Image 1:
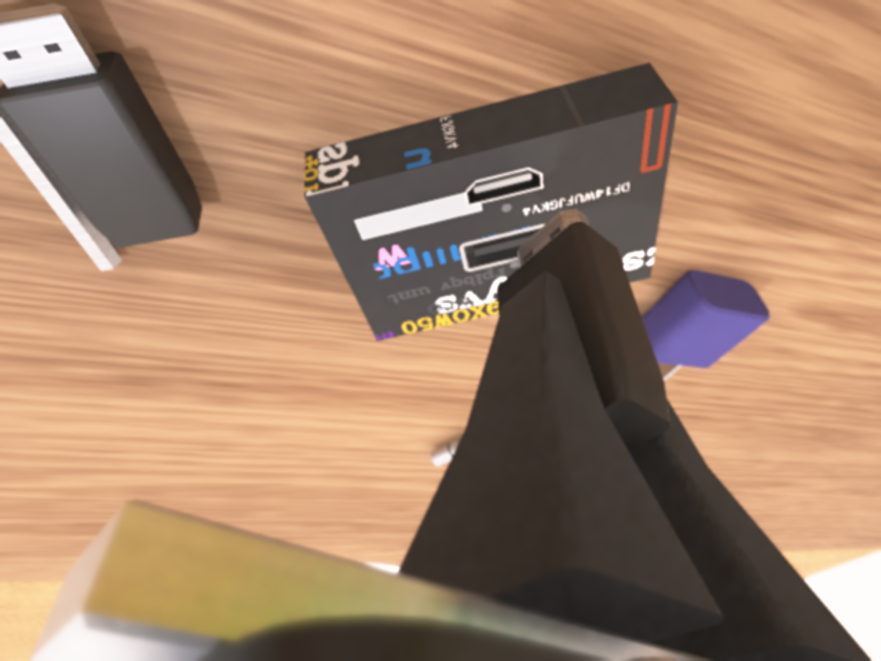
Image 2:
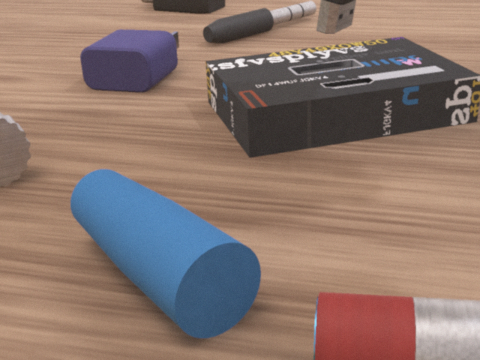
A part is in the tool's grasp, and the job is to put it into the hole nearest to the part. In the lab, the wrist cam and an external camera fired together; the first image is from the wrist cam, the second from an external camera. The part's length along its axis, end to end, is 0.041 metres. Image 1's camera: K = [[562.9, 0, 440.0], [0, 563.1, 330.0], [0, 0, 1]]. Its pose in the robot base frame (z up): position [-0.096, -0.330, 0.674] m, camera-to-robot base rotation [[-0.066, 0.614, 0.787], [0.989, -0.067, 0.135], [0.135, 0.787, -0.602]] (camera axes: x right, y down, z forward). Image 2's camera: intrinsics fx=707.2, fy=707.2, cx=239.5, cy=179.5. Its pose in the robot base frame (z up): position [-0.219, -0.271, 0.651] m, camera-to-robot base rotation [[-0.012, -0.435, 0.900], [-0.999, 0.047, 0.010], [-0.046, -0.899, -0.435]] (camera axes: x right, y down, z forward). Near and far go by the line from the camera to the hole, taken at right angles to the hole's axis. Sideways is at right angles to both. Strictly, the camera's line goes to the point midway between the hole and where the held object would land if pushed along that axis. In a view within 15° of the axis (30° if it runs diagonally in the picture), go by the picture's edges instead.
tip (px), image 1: x=547, y=235
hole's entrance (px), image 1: x=503, y=185
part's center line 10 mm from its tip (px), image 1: x=555, y=274
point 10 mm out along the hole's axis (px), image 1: x=514, y=220
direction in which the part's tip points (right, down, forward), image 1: [-0.01, -0.73, 0.68]
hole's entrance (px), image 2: x=348, y=83
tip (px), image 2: x=336, y=27
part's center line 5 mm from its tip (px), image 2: x=339, y=9
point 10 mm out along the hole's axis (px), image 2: x=349, y=48
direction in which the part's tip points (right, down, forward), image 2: [-0.09, 0.85, 0.51]
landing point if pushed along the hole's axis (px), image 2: x=335, y=86
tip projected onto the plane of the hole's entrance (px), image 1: x=525, y=176
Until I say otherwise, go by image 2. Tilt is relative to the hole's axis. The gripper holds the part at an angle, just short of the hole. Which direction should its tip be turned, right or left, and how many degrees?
Right, 8 degrees
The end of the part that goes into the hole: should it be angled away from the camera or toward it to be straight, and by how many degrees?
Toward the camera, 4°
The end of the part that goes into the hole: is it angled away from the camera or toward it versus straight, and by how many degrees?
Away from the camera, 4°
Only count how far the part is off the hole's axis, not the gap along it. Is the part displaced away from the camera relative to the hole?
No
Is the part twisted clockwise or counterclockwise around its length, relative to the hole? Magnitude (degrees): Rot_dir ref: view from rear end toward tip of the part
40 degrees counterclockwise
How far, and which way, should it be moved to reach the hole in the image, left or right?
3.7 mm right
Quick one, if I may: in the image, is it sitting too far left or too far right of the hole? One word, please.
left
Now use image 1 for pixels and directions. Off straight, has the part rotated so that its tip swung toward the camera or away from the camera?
Away from the camera
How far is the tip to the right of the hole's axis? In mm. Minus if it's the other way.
4.5
